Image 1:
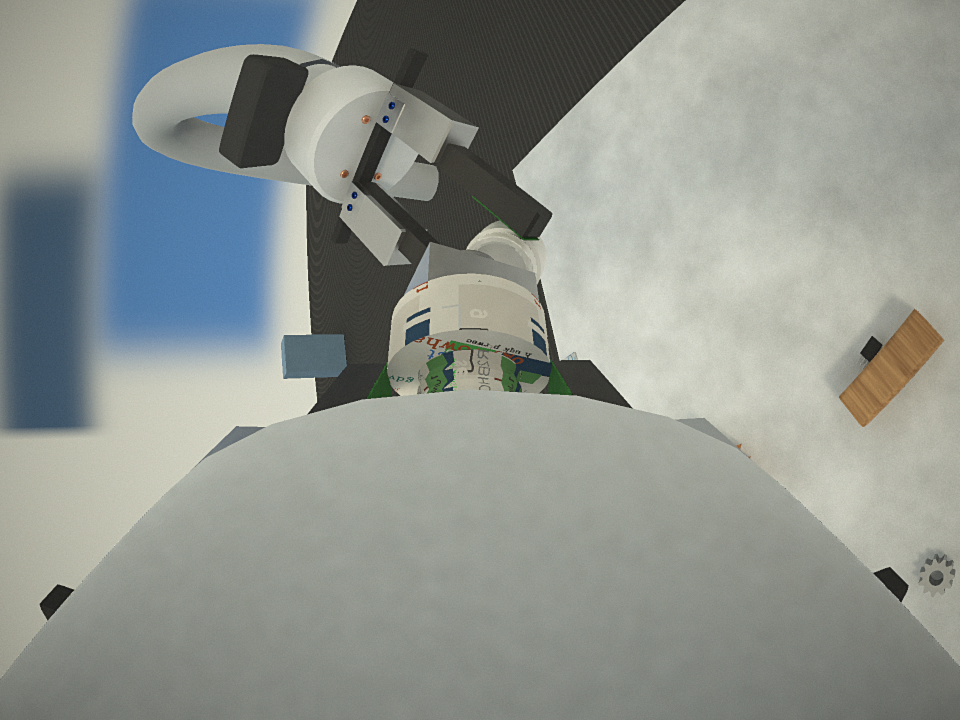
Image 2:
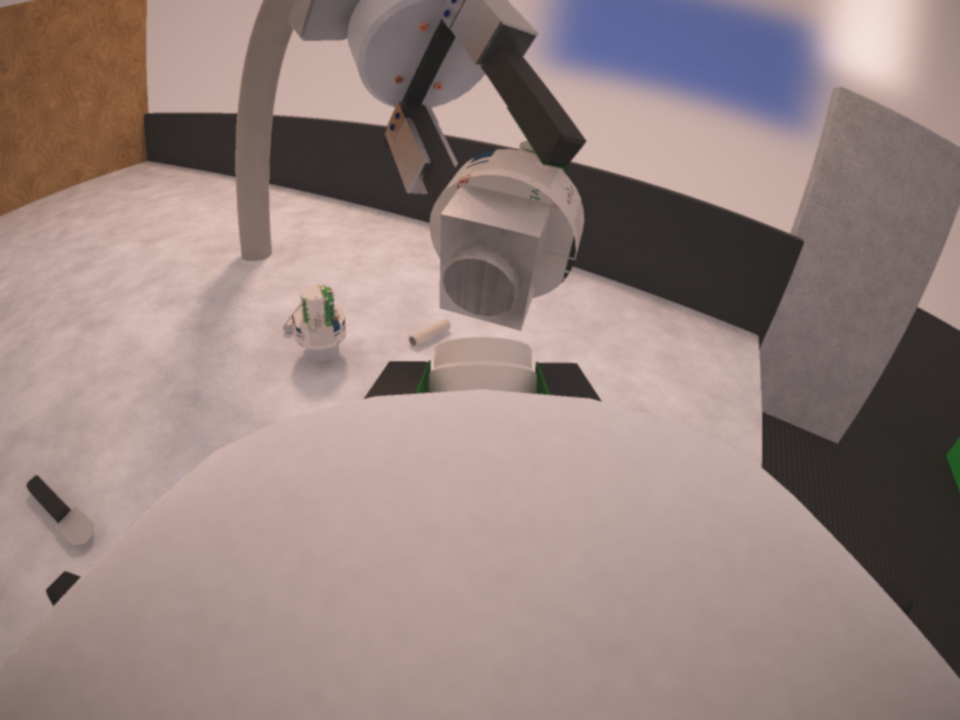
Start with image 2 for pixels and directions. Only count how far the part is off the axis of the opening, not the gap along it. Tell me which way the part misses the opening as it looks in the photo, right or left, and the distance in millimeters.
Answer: Left, 1.8 millimeters
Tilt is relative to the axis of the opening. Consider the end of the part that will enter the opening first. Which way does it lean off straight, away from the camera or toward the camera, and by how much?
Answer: Toward the camera, 28°
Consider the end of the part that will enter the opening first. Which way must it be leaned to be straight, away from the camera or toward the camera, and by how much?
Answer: Away from the camera, 28°
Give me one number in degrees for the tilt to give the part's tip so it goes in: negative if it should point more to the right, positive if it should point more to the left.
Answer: -17°
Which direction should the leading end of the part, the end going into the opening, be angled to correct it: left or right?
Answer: right
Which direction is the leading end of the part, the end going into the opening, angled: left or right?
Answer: left
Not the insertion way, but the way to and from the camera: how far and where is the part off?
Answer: 9.1 mm too close to the camera
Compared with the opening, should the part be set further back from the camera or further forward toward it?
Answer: Further back
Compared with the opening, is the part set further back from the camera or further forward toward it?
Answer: Further forward
